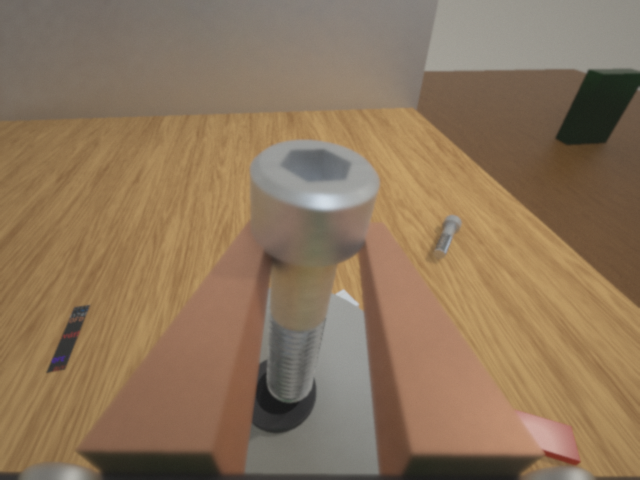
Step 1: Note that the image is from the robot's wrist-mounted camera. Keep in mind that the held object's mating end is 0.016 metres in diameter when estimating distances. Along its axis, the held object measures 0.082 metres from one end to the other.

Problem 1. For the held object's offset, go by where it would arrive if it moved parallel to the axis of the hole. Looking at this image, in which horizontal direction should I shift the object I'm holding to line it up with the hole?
To the left.
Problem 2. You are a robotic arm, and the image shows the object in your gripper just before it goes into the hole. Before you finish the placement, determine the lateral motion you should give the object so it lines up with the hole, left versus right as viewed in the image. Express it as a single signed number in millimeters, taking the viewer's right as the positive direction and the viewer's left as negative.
-3.8 mm
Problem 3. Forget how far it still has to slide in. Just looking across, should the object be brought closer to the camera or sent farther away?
farther away
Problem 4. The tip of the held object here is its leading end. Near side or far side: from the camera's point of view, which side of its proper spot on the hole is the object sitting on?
Near side
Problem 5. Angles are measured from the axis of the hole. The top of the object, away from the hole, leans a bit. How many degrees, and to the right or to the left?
6° to the right
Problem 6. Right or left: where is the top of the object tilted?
right
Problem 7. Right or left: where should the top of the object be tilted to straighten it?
left
